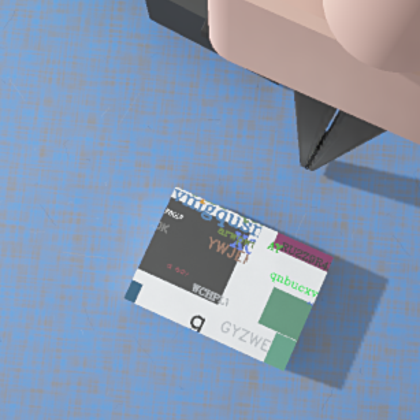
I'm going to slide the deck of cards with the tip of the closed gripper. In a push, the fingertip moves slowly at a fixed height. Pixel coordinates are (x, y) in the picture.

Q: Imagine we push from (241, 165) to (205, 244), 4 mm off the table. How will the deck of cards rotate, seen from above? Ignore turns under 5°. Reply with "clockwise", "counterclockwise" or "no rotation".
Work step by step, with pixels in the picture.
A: In the picture, it goes mostly down.
The center of mass is at (228, 278).
The push's line passes left of the center of mass.
Pushing down, left of the center of mass, turns it counterclockwise.
Answer: counterclockwise
